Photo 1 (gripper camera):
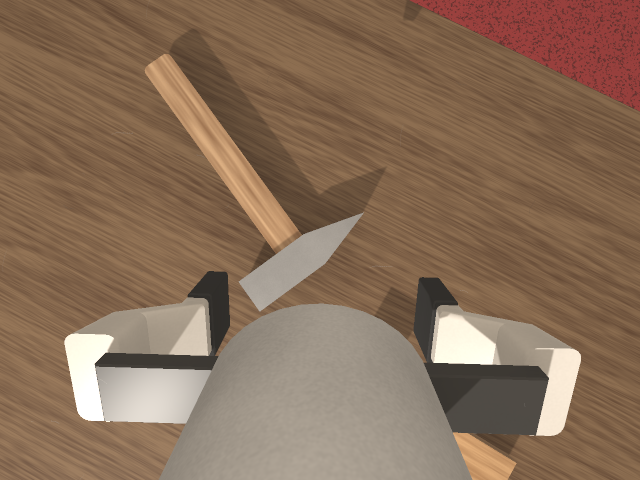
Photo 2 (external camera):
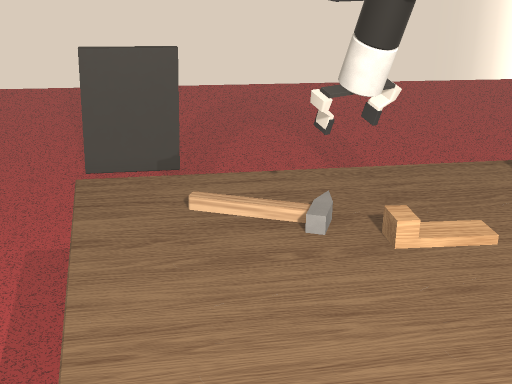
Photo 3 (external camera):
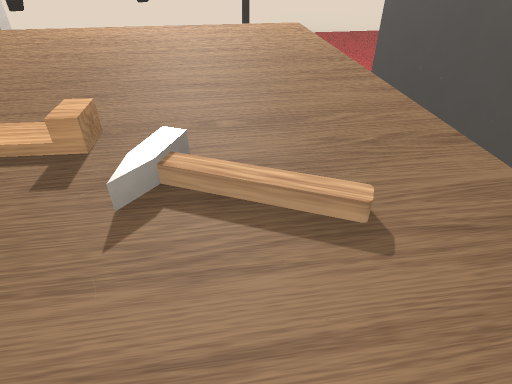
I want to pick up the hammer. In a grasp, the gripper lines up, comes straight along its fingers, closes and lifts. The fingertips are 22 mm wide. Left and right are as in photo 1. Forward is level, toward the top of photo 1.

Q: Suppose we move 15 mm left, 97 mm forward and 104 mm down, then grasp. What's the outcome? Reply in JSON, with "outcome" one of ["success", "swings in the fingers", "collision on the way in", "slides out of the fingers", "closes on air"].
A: {"outcome": "closes on air"}

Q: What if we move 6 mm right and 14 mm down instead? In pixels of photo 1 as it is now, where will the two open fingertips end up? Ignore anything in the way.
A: (250, 296) and (421, 301)

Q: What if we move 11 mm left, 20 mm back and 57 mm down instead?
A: (235, 326) and (371, 330)
